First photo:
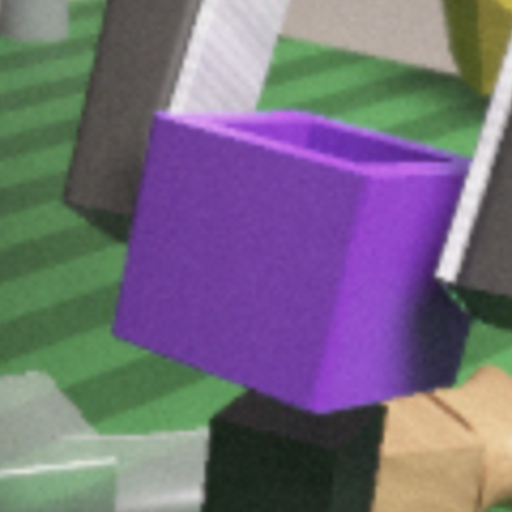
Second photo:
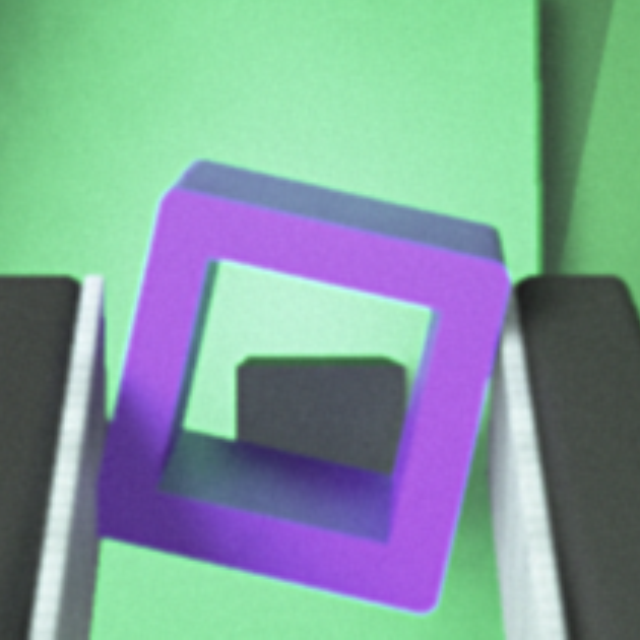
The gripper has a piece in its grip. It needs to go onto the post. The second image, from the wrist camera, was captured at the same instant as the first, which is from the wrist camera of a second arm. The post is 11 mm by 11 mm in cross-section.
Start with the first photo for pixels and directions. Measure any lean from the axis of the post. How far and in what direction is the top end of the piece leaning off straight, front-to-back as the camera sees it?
8° away from the camera
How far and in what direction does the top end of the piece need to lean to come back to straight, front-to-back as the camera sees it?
8° toward the camera
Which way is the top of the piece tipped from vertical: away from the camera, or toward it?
away
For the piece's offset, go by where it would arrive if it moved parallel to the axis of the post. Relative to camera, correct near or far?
Far
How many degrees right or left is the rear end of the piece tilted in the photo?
6° right.
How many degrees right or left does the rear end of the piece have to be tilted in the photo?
6° left.
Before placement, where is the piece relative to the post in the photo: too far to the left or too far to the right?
It's too far to the left.
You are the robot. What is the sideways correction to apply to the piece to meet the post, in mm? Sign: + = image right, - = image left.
+1.8 mm
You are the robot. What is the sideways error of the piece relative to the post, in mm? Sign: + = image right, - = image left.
-1.8 mm
